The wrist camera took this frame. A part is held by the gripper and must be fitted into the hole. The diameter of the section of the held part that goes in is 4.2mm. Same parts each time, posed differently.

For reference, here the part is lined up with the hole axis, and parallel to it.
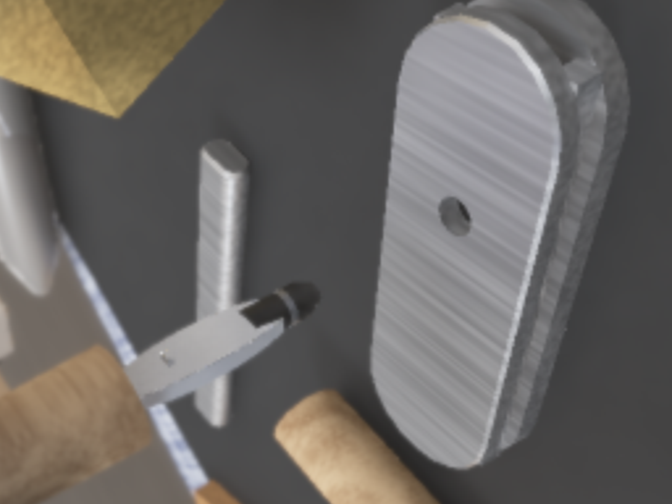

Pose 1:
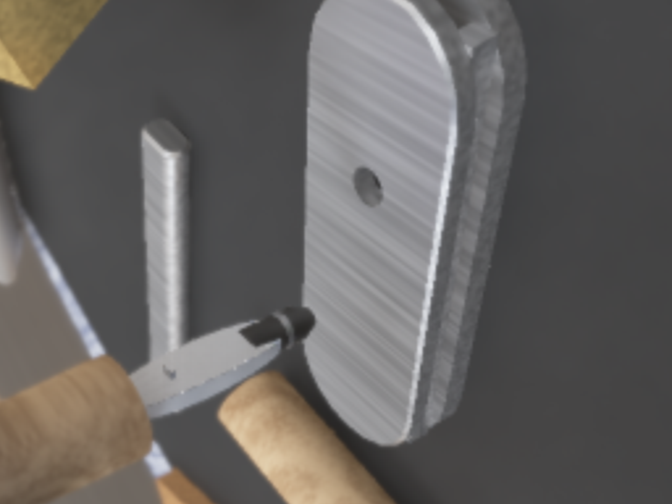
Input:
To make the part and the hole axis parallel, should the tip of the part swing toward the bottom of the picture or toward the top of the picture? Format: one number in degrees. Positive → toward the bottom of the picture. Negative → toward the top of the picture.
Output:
-2.9
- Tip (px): (308, 317)
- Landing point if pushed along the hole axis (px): (389, 274)

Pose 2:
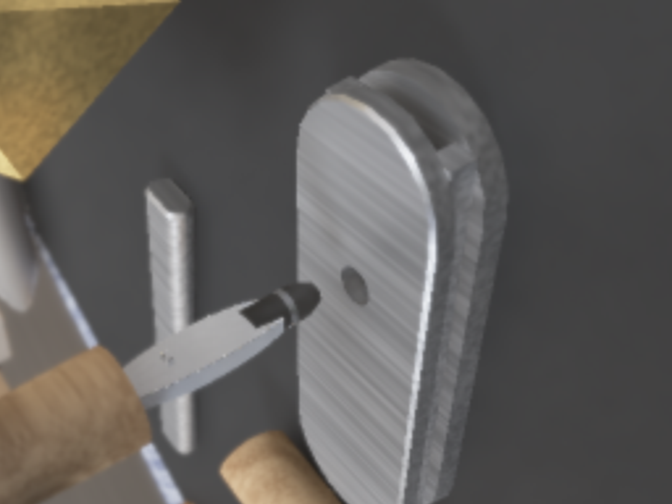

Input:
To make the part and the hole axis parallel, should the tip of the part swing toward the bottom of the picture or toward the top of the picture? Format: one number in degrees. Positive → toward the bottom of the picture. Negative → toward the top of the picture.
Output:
0.8
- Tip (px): (313, 292)
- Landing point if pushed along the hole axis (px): (347, 275)

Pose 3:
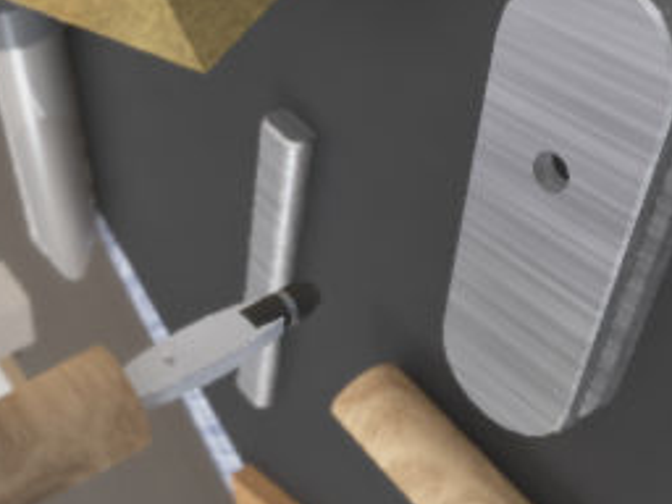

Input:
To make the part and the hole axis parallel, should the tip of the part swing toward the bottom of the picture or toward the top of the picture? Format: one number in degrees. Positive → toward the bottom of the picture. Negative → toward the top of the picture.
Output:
0.2
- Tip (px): (313, 292)
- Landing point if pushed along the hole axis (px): (537, 173)

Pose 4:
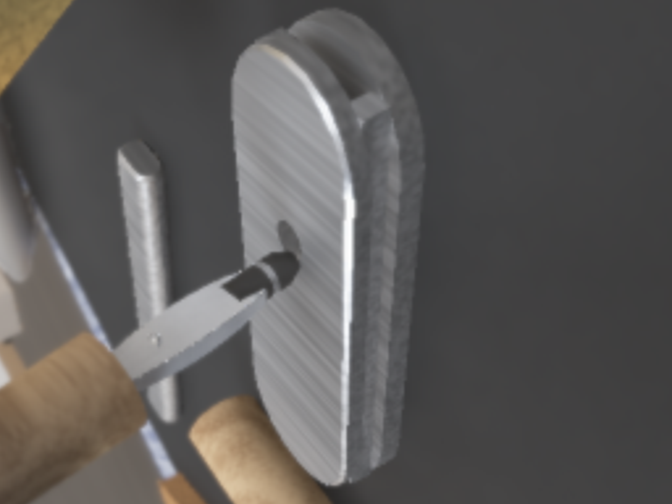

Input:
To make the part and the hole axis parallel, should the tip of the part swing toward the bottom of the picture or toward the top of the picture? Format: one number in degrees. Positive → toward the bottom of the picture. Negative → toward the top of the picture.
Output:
6.9
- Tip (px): (292, 260)
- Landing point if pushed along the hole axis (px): (295, 259)

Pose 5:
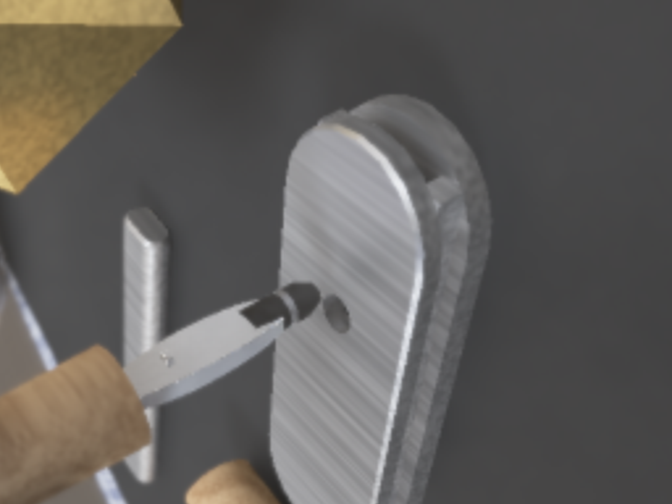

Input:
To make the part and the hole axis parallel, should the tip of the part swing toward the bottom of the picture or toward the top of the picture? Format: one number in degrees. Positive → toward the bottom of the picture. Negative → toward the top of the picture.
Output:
3.2
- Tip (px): (313, 292)
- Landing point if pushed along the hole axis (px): (332, 283)

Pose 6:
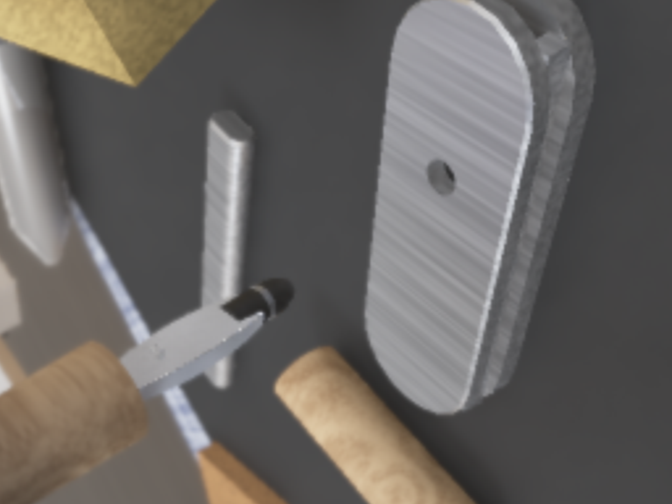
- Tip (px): (287, 287)
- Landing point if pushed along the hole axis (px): (482, 183)

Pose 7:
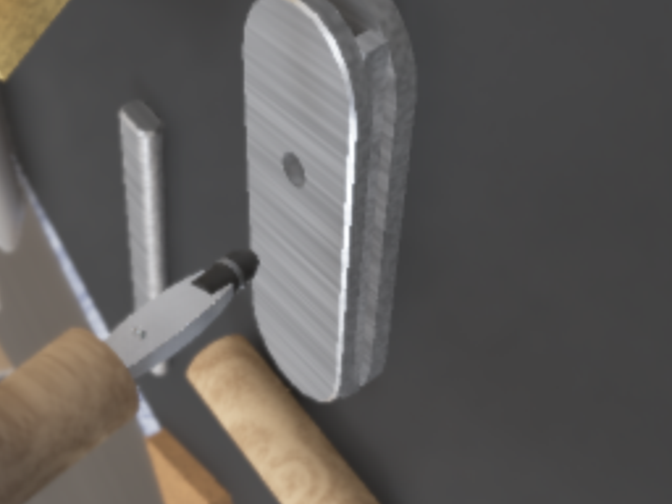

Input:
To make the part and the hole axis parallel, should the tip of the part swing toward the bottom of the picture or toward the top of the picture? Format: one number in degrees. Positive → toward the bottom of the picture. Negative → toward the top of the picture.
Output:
8.6
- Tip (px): (251, 258)
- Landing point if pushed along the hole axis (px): (344, 210)
